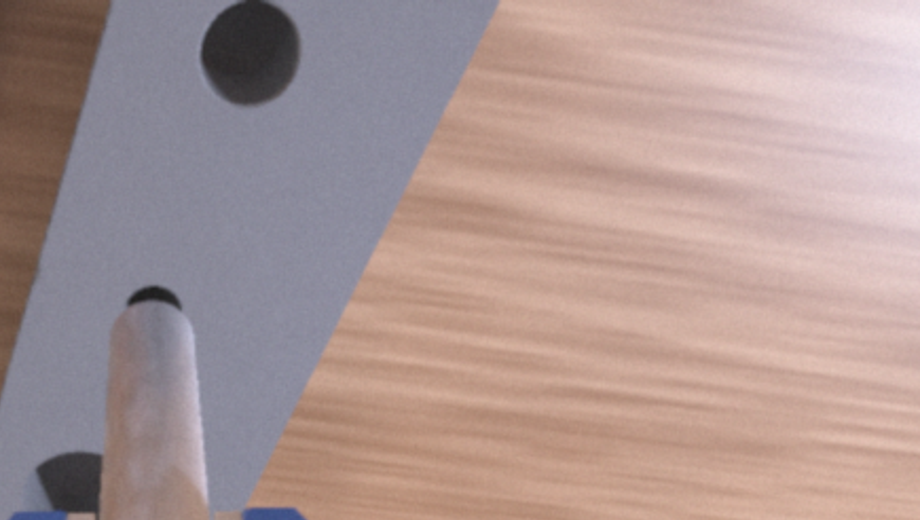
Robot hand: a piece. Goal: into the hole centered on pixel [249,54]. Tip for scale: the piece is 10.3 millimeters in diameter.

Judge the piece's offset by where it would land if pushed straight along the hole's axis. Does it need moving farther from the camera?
No.
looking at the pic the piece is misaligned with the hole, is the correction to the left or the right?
to the right
